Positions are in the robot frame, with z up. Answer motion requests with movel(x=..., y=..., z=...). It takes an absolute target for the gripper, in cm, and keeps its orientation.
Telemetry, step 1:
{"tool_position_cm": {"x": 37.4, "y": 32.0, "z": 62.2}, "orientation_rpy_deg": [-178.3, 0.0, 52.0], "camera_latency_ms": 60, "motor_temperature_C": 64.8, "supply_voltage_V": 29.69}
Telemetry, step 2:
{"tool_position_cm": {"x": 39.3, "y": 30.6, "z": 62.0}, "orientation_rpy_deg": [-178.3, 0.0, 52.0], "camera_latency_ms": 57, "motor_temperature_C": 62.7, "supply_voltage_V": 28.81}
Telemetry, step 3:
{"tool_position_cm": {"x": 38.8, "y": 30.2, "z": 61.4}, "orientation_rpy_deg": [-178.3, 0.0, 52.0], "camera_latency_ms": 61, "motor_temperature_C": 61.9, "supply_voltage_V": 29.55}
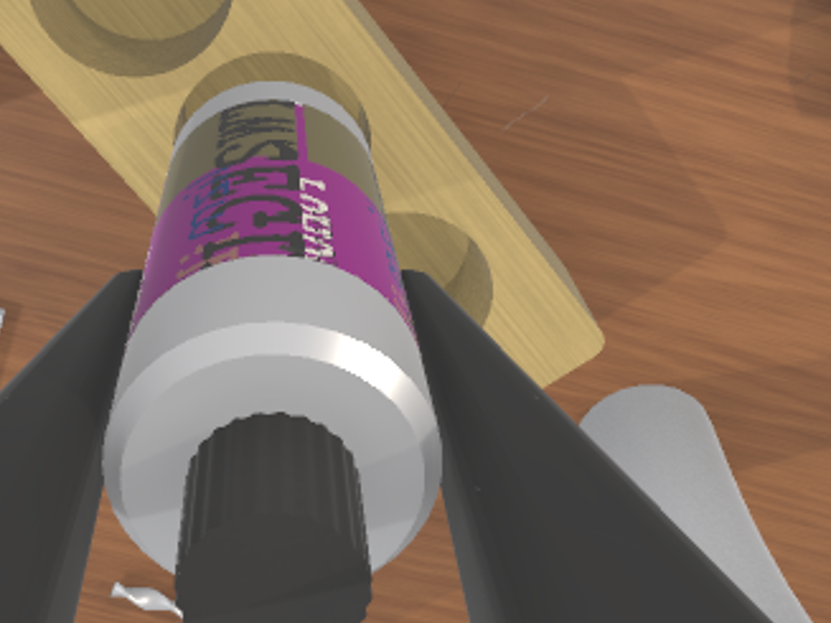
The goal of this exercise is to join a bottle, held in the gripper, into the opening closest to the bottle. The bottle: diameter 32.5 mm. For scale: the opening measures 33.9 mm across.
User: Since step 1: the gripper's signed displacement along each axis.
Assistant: {"x": 1.4, "y": -1.8, "z": -0.8}

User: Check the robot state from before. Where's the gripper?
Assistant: {"x": 38.8, "y": 30.2, "z": 61.4}

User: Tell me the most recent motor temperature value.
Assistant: 61.9 C

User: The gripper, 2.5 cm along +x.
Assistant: movel(x=41.3, y=30.2, z=61.4)
